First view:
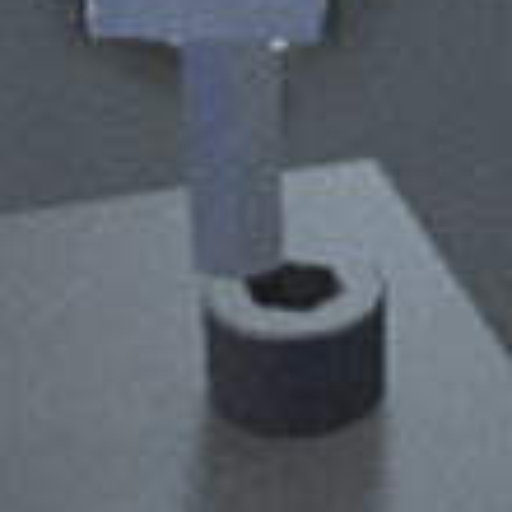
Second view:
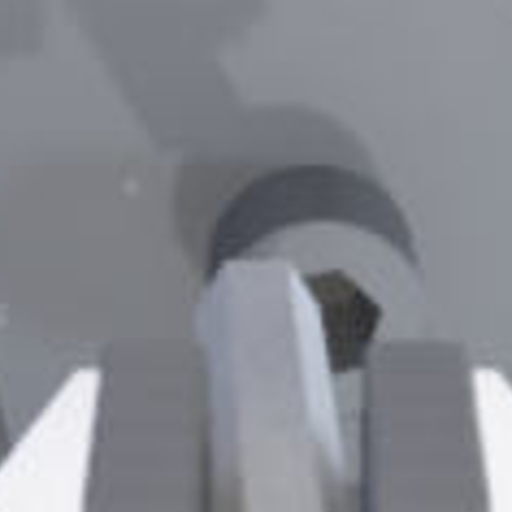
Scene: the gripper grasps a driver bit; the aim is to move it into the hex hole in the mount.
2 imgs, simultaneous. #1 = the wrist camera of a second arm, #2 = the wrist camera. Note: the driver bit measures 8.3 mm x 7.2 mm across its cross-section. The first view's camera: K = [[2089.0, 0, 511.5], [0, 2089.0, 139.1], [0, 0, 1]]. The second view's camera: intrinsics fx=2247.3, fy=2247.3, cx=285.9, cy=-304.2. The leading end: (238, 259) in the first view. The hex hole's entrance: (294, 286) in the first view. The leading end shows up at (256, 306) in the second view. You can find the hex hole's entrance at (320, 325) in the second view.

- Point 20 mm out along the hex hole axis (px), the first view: (287, 69)
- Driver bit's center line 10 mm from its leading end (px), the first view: (233, 148)
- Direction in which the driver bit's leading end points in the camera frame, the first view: [-0.02, 0.89, 0.45]
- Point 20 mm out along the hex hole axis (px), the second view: (343, 483)
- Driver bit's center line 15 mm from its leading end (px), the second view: (268, 423)
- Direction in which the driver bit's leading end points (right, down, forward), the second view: [-0.06, -0.21, 0.98]
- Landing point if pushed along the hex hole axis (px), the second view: (252, 268)
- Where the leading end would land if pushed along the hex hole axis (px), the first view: (241, 319)
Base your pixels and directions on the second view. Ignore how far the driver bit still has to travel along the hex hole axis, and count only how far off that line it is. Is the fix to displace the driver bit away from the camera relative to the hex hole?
Yes
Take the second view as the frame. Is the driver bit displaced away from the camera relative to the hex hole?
No
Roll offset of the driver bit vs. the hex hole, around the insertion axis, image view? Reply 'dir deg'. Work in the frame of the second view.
cw 13
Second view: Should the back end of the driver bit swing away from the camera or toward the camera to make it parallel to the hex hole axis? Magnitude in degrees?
0 degrees
